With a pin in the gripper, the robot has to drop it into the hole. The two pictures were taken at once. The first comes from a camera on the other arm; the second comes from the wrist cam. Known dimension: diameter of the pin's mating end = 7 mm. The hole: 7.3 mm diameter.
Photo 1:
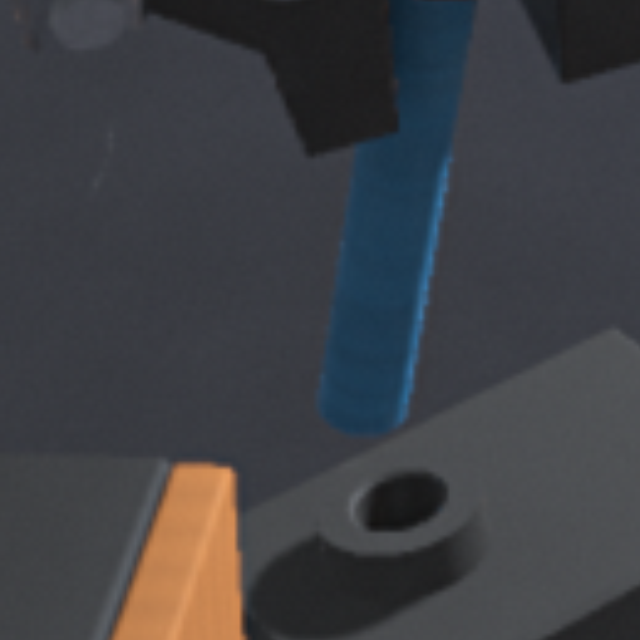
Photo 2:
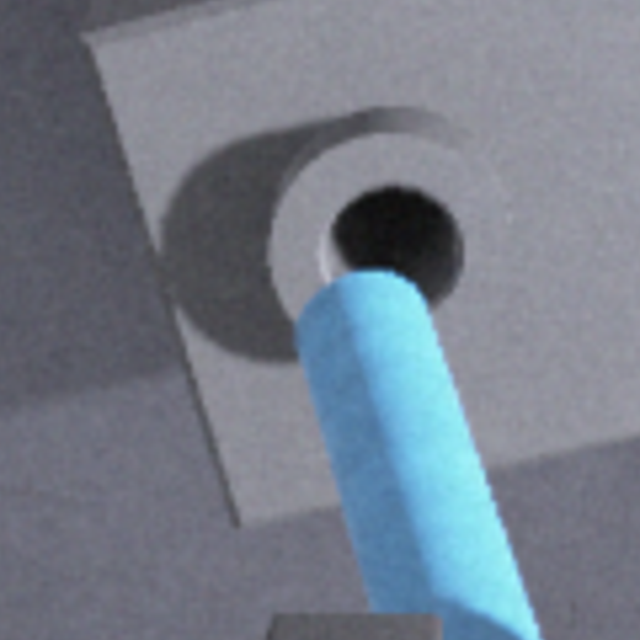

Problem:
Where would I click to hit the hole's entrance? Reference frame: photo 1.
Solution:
(398, 500)
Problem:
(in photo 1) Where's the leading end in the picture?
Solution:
(361, 403)
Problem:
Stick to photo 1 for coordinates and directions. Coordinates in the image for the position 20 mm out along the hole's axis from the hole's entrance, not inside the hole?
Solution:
(358, 291)
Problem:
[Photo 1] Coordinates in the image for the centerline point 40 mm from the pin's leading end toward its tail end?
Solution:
(426, 5)
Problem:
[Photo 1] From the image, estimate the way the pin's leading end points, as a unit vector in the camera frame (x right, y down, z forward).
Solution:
[-0.20, 0.81, 0.55]
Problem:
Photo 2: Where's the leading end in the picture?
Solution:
(361, 328)
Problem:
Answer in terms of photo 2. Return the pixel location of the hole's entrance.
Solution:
(391, 254)
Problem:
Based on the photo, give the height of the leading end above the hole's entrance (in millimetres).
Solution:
10.2 mm
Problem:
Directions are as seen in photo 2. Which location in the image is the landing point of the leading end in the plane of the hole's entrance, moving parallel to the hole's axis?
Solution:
(365, 260)
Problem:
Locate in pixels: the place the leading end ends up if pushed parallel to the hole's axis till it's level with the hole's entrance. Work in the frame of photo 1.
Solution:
(382, 508)
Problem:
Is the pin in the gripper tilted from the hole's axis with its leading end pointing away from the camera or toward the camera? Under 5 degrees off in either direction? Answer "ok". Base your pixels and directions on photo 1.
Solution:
away
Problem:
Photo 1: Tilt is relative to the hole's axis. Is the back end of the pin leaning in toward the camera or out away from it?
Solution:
toward
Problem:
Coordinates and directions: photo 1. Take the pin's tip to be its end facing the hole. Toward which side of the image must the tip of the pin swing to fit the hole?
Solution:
Right
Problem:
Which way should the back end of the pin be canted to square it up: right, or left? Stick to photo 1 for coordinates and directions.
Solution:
It should be canted left.
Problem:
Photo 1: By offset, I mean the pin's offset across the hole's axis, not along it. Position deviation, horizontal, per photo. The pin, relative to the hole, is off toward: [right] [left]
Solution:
Left
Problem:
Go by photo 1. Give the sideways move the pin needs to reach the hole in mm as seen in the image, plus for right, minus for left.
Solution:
+1.4 mm
